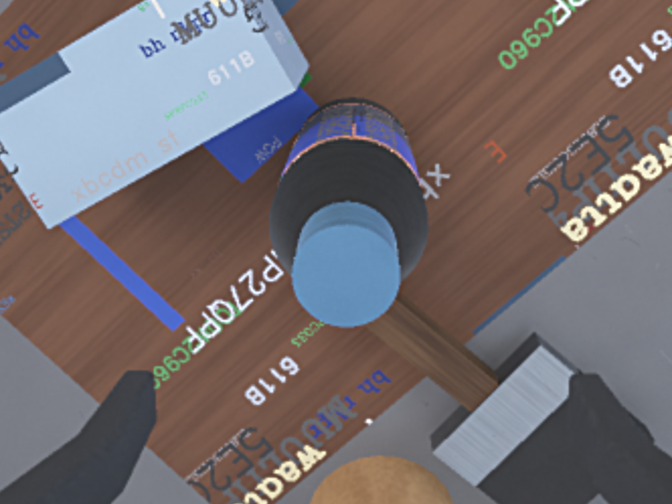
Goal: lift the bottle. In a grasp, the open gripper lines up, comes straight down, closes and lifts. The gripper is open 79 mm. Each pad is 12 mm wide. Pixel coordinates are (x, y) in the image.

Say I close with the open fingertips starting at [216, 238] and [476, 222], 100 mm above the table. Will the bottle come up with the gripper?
Yes.
